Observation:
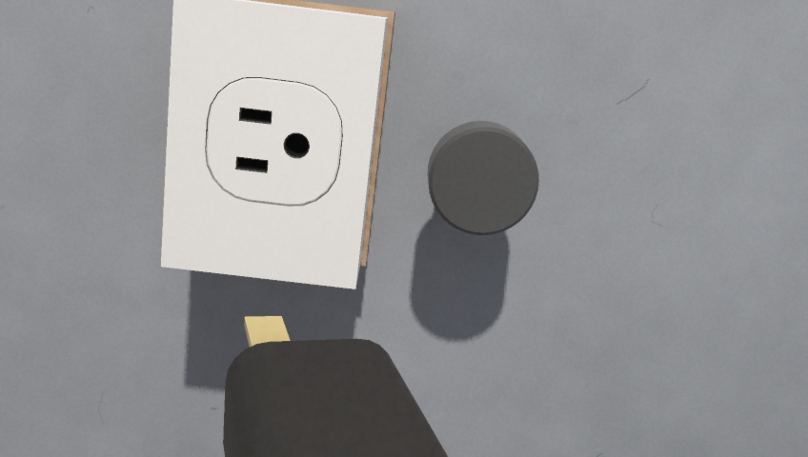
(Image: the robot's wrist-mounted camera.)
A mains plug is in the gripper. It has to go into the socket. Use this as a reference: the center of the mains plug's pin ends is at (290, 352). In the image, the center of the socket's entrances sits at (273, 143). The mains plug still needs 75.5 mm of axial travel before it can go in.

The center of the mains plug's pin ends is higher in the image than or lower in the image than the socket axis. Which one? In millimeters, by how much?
25 mm lower
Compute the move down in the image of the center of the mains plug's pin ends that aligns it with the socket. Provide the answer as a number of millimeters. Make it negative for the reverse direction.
-25
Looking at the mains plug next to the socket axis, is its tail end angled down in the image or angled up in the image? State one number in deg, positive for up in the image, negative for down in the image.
-3.6
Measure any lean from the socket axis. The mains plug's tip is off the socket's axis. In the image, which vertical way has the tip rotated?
Up
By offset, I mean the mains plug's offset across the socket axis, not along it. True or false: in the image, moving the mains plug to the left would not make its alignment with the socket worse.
True
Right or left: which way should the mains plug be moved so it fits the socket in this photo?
left
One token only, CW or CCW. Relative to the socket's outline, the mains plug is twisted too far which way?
CCW
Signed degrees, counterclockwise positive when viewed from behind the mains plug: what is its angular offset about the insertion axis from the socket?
+1.7
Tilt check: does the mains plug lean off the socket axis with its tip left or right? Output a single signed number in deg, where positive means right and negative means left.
-16.3
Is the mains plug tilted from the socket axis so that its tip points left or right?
left
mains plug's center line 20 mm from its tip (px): (309, 409)
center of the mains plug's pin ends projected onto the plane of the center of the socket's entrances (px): (329, 237)
